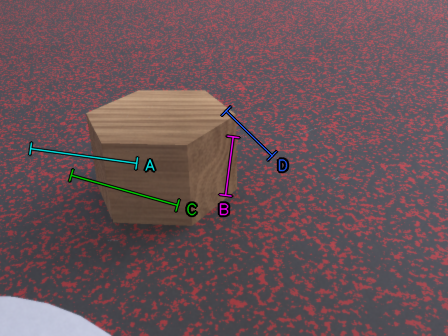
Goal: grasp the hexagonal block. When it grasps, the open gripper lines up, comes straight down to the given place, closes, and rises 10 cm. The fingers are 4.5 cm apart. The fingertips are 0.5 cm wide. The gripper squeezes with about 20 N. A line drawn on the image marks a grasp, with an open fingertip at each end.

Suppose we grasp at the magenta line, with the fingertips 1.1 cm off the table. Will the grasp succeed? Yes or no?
No
